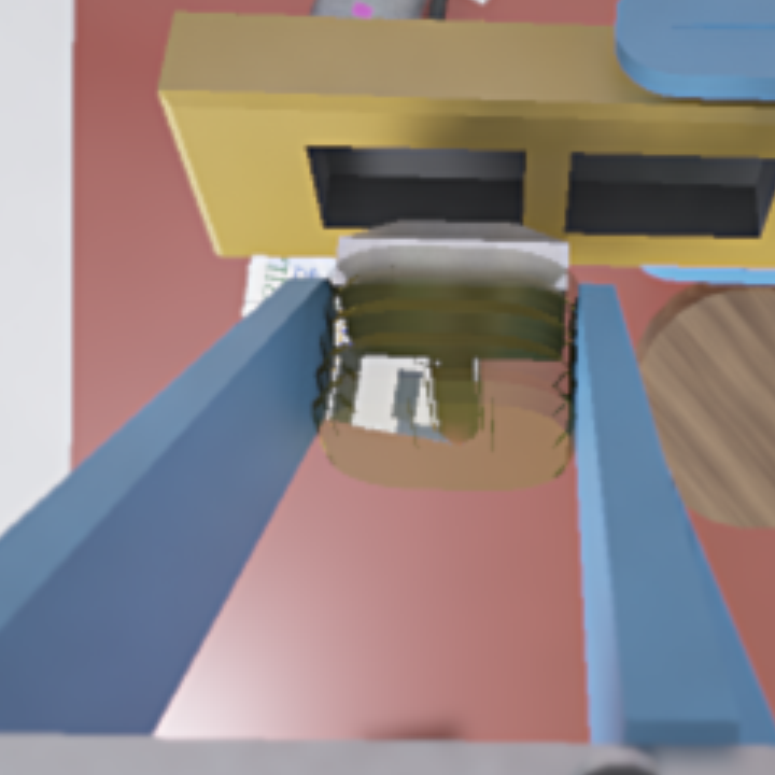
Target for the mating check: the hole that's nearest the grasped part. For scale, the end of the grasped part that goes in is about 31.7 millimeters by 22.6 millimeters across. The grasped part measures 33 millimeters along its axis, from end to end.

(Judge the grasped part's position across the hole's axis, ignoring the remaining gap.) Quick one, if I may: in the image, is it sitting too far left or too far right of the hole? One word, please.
right
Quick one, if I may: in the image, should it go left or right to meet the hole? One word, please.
left
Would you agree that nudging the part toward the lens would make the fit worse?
Yes
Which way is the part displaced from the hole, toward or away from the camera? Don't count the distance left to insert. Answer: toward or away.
toward
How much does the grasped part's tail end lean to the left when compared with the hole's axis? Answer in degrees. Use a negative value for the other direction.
+1
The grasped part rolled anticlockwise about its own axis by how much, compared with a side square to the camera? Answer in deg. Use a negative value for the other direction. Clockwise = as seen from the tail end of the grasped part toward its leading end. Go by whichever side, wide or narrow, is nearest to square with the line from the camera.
+5
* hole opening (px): (419, 191)
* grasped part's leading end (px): (460, 243)
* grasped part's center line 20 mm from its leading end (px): (451, 365)
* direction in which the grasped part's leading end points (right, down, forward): [0.01, -0.84, 0.54]
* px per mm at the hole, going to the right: 6.5
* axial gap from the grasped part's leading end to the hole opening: 10 mm
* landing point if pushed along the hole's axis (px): (463, 185)
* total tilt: 1°
